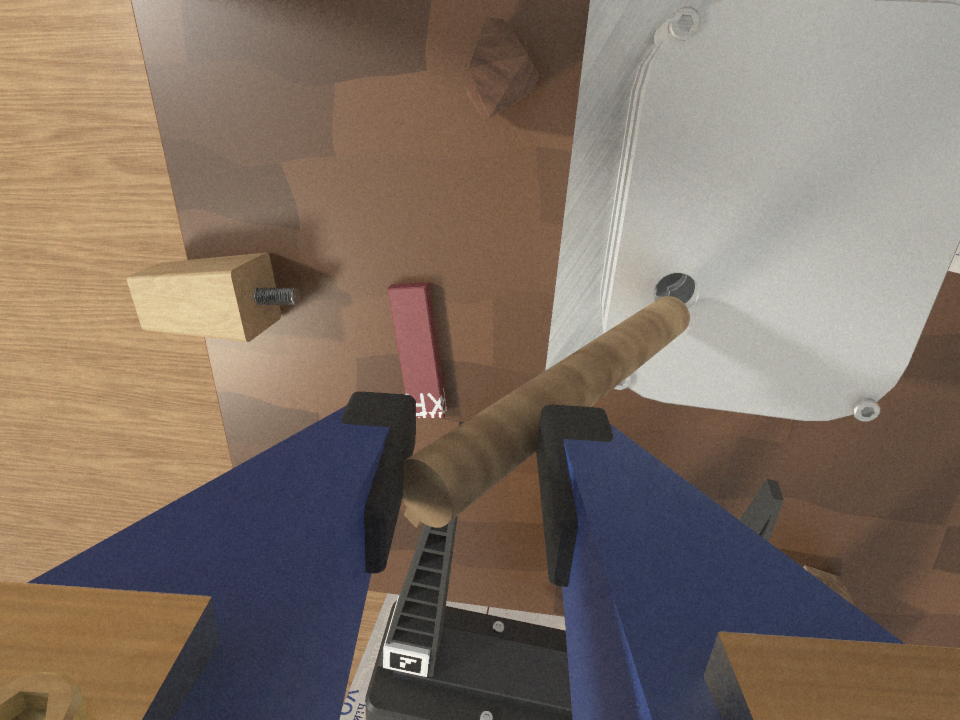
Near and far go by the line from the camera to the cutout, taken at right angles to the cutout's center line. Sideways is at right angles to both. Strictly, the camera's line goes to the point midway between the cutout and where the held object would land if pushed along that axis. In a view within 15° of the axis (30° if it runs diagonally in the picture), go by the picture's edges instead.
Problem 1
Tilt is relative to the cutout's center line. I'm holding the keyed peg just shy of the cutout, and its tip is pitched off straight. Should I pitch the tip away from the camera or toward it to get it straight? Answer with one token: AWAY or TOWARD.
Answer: TOWARD

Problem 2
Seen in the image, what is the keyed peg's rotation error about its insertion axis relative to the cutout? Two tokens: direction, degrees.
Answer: clockwise 21.1

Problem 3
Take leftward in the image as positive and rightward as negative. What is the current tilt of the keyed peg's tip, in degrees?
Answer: -24.1°

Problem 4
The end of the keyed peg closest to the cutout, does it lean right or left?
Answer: It leans right.

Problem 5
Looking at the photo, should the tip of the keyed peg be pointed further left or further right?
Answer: It should be pointed further left.

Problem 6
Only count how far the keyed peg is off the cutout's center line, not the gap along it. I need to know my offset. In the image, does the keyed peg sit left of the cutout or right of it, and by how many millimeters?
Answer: Left of it, 3.1 mm

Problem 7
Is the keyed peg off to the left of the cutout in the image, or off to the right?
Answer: It's off to the left.

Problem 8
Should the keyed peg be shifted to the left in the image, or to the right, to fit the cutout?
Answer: It should be shifted to the right.

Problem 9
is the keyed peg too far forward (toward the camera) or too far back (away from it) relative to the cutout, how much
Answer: too far back, 0.8 mm

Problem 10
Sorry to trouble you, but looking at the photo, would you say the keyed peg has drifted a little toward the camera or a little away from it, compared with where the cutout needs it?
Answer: away
